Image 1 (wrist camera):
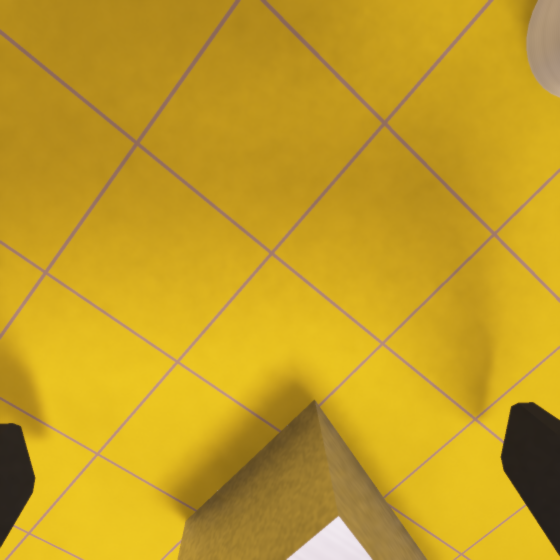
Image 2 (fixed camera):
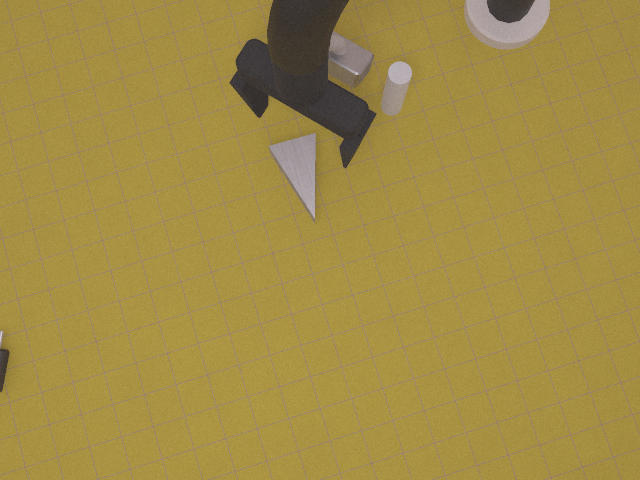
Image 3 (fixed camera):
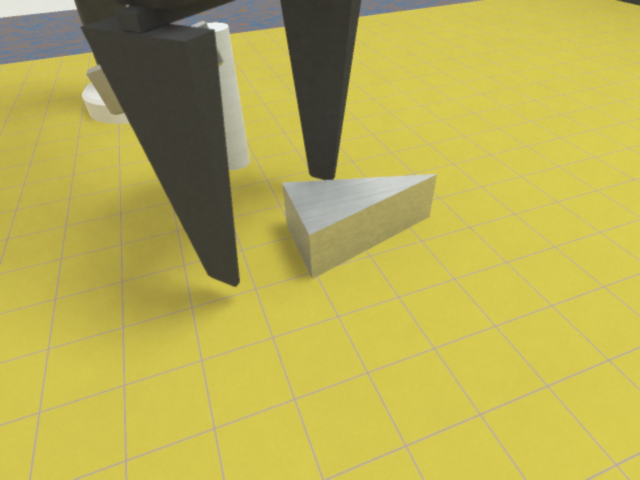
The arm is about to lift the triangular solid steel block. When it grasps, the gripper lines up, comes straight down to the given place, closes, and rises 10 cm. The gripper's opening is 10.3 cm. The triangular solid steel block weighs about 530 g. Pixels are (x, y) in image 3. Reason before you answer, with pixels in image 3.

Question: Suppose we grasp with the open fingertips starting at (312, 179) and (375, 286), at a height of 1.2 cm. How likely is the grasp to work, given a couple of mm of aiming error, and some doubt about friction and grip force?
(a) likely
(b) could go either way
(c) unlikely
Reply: Way in: clear.
The fingers overlap it by 1.9 cm from their tips.
Width at the pads: 4.1 cm
Once gripped, the pads press on it about 15° from head-on.
Weight: about 530 g
Center of mass: (344, 217), 0.4 cm horizontally from the middle of where it's gripped
The pads can hold that.
Answer: a
